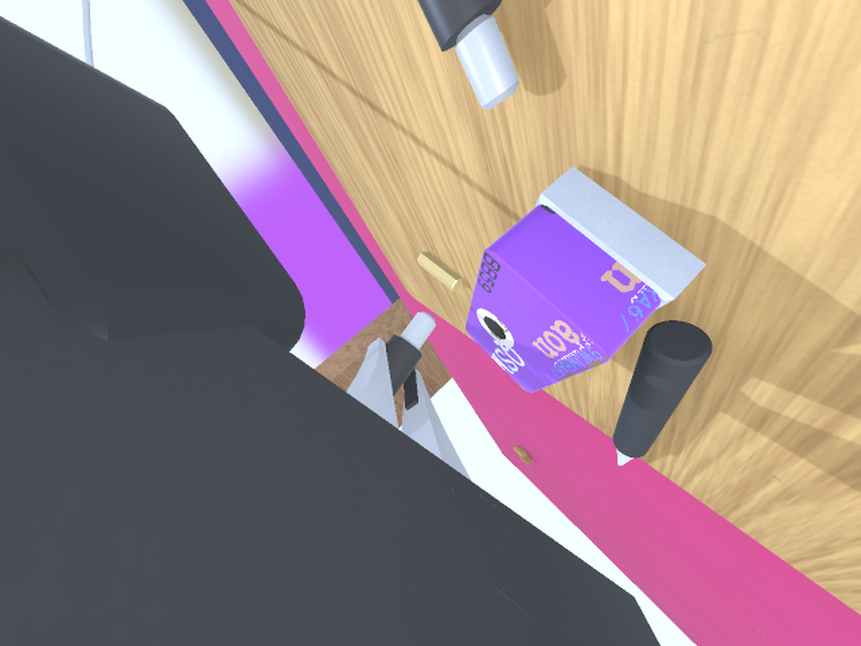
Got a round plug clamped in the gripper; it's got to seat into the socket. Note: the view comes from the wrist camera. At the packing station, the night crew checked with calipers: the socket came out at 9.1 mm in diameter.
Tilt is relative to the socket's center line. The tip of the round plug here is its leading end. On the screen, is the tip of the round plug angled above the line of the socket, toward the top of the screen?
Yes
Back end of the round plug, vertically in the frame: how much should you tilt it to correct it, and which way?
13°, up
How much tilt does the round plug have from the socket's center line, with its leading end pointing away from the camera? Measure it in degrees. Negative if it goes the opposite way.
7
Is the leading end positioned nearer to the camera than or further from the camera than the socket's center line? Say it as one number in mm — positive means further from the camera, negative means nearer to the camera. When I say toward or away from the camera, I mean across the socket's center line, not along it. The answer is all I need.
28.2
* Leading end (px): (428, 316)
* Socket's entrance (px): (494, 328)
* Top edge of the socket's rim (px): (484, 316)
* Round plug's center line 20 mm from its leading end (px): (397, 359)
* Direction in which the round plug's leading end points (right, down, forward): [0.55, -0.77, 0.32]
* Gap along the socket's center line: 7.1 mm
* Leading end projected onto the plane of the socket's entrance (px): (441, 305)
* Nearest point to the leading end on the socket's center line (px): (477, 343)
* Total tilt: 15°
